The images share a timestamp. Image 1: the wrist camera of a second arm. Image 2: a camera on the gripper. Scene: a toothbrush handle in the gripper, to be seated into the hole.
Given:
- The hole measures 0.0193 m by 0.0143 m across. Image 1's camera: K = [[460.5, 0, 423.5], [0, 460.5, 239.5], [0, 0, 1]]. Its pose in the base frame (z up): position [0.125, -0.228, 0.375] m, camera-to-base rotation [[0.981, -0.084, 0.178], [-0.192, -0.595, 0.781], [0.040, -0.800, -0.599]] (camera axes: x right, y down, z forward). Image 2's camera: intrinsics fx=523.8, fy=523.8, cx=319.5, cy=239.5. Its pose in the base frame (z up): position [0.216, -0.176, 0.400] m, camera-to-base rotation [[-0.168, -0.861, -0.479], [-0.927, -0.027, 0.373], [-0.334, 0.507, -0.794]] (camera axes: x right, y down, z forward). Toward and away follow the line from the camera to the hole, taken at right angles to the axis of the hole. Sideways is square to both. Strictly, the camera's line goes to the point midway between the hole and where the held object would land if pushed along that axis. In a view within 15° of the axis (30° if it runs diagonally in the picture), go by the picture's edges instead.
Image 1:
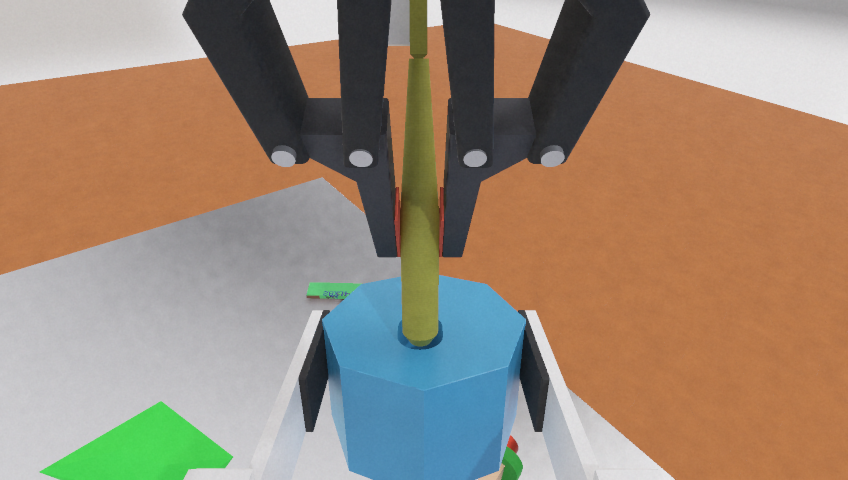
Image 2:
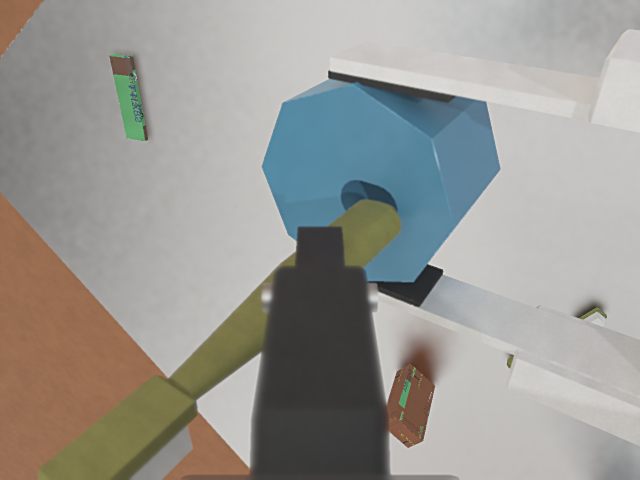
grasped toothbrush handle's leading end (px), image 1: (420, 337)
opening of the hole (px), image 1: (420, 330)
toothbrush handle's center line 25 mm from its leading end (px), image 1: (420, 261)
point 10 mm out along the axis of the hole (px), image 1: (420, 303)
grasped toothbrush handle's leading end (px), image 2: (384, 212)
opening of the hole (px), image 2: (368, 204)
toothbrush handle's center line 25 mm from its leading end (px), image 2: (336, 254)
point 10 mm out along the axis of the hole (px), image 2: (351, 219)
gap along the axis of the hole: 0.0020 m
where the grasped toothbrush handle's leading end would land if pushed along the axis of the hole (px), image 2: (387, 209)
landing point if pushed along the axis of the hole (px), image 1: (420, 342)
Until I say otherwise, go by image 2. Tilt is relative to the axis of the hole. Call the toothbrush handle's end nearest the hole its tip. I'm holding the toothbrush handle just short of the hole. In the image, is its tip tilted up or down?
Down
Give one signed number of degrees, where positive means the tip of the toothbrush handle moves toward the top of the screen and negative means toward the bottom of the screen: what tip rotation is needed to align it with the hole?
2.0
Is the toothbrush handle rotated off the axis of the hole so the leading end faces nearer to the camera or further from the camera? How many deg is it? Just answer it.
1.6 degrees nearer
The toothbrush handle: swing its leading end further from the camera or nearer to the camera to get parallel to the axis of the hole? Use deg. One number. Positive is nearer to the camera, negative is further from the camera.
-1.6
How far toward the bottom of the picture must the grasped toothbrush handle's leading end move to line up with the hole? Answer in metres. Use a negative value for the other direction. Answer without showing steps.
-0.0051
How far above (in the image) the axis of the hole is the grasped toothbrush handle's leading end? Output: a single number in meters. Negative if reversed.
-0.0051
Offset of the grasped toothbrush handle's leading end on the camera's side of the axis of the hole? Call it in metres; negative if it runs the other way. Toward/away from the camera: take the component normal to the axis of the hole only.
0.0037
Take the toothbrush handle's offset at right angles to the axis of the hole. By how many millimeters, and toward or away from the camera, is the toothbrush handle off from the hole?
3.7 mm toward the camera.
